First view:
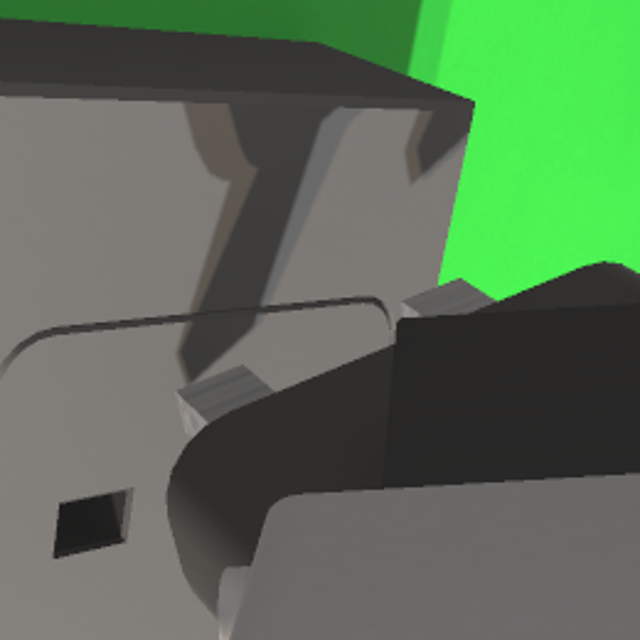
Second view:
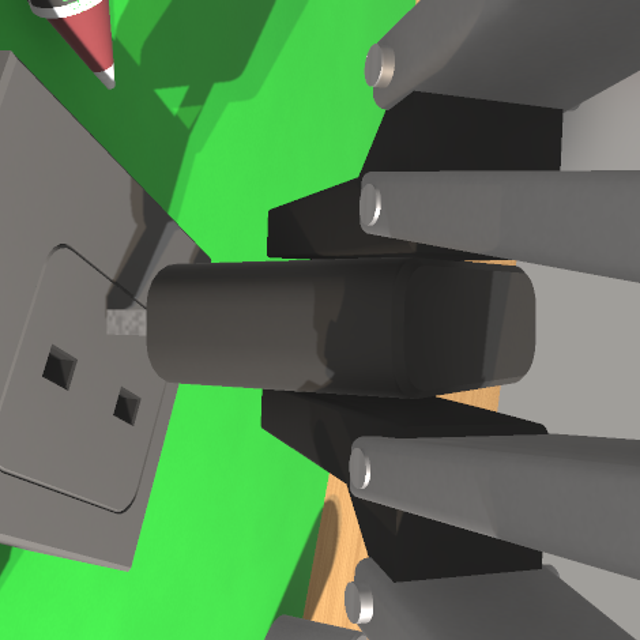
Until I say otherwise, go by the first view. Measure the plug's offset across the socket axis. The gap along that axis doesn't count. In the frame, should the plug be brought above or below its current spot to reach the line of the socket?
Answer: Below

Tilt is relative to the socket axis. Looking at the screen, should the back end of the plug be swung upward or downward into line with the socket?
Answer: upward

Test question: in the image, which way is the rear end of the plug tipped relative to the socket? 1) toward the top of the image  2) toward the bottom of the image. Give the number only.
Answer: 2

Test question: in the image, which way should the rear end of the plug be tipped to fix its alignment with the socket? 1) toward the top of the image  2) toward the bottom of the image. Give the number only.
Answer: 1

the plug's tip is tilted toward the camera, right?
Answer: no

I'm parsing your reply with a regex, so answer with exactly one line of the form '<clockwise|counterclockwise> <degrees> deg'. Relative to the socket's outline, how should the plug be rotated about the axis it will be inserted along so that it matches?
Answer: clockwise 22 deg
